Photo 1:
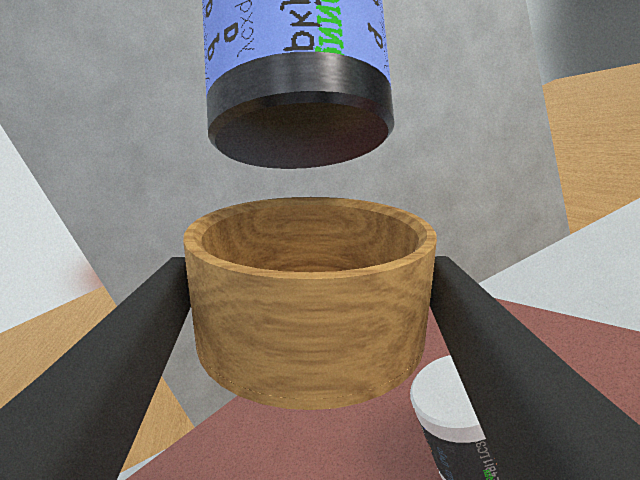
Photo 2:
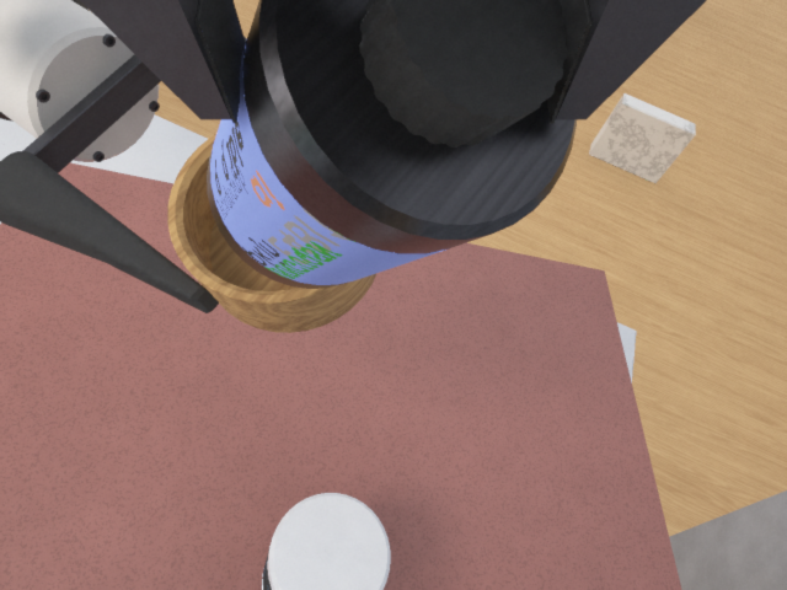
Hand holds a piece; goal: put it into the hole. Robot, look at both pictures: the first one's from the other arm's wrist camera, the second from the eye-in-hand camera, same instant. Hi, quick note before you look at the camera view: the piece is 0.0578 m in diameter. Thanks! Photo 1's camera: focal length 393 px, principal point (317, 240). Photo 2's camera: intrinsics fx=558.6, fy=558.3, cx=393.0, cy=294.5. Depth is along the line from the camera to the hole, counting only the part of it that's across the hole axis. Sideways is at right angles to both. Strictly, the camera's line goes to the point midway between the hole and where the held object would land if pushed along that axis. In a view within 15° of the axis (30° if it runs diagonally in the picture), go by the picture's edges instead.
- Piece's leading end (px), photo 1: (302, 142)
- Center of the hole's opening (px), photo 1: (310, 225)
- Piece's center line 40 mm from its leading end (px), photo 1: (294, 25)
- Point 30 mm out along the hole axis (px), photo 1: (310, 118)
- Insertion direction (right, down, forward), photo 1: [0.00, 0.94, 0.34]
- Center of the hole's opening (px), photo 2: (274, 202)
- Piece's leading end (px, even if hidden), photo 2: (309, 191)
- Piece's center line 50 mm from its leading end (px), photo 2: (371, 130)
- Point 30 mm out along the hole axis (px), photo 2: (253, 150)
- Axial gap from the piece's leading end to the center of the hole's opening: 21.8 mm
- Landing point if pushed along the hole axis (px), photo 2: (318, 225)
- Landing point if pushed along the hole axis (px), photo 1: (303, 209)

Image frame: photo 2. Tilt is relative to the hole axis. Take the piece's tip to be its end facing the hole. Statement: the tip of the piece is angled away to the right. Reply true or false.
false

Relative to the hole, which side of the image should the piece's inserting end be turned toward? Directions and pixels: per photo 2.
Right

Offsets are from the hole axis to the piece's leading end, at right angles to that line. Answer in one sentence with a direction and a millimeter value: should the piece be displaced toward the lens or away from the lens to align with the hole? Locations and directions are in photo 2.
It should be displaced 13.4 mm away from the lens.

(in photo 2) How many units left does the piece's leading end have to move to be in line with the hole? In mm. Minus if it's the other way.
11.3

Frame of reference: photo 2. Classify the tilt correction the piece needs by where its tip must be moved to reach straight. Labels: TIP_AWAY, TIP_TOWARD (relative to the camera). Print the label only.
TIP_TOWARD

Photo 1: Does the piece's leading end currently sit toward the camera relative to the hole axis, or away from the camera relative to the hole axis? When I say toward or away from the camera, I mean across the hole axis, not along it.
Away
